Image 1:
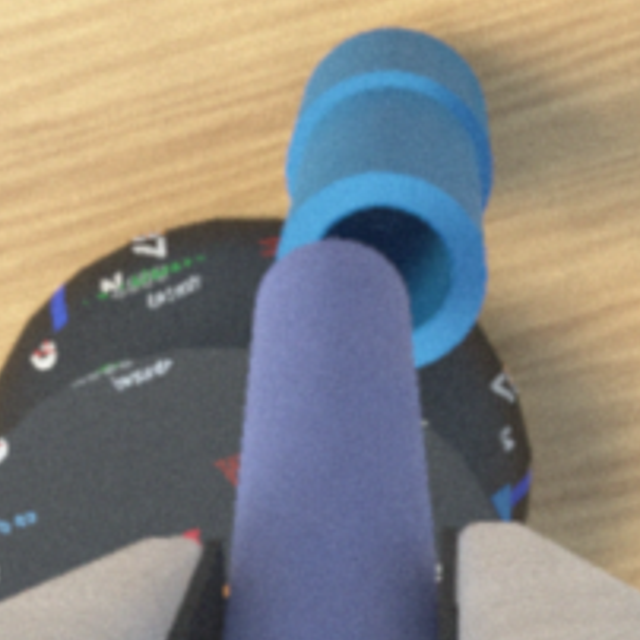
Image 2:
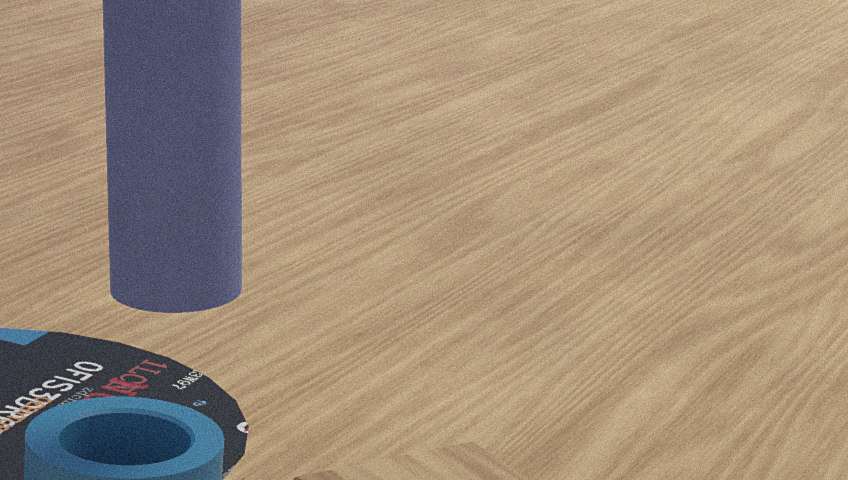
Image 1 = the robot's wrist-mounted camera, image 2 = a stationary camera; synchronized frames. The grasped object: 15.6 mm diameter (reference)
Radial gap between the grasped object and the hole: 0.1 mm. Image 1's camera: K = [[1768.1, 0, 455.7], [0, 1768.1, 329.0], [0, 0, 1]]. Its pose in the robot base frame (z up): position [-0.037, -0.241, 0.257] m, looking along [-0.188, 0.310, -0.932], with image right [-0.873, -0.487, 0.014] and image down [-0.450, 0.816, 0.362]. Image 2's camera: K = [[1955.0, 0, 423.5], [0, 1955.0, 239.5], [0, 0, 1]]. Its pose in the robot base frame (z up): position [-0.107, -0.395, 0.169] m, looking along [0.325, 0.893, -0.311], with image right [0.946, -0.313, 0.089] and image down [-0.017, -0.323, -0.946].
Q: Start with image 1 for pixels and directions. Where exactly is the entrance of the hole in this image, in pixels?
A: x=381, y=274
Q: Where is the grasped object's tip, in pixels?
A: x=332, y=311
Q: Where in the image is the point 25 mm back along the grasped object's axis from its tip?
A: x=333, y=419
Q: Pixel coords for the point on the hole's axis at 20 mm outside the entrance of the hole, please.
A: x=377, y=339
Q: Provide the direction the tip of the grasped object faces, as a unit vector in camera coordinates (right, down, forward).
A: [-0.07, -0.39, 0.92]
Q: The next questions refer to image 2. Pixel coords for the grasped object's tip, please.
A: x=176, y=289
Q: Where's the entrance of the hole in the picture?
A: x=125, y=435
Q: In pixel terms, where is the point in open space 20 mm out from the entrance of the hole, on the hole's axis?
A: x=132, y=280
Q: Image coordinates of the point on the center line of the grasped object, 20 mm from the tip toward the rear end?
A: x=173, y=127
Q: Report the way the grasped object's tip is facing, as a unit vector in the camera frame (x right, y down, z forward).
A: [-0.03, 0.95, 0.32]
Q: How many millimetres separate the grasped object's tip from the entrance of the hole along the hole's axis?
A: 19 mm
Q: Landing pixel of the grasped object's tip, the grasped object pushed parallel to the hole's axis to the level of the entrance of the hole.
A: x=168, y=433
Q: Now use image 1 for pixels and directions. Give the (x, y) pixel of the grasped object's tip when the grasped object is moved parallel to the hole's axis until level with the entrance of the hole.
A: x=341, y=251
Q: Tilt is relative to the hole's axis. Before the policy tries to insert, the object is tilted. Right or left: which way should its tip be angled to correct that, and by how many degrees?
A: Right, 3 degrees
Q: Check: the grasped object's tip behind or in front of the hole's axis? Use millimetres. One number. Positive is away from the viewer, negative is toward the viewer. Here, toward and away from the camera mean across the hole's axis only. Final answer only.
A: -2
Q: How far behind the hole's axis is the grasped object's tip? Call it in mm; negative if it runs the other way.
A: -2
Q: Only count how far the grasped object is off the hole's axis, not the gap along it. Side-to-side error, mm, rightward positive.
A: -5 mm
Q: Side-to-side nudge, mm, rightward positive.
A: 5 mm
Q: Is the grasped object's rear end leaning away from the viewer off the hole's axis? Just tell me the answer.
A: Yes
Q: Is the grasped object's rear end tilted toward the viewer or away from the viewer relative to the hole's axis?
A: Away
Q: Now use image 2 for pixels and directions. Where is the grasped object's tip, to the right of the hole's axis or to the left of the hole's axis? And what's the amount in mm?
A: 5 mm right
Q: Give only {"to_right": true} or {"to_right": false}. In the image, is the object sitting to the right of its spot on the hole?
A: {"to_right": true}
